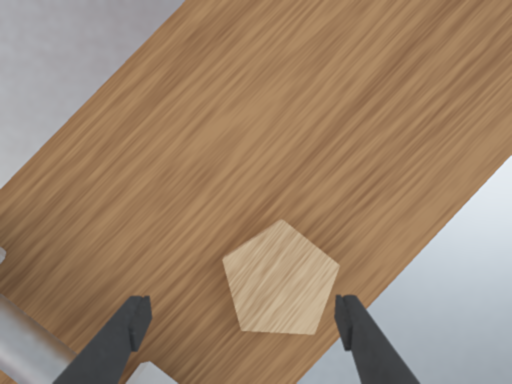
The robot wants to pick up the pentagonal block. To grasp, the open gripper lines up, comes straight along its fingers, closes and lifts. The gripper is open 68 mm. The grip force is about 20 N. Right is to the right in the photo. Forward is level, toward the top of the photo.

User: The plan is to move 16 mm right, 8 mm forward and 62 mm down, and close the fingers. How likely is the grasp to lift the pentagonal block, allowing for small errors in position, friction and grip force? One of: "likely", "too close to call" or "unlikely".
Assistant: too close to call

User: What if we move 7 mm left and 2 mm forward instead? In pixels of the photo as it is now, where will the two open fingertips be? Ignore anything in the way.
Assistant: (132, 301) and (315, 301)

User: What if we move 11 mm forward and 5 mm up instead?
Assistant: (147, 279) and (337, 279)

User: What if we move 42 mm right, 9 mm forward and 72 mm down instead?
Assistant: (262, 255) and (381, 255)
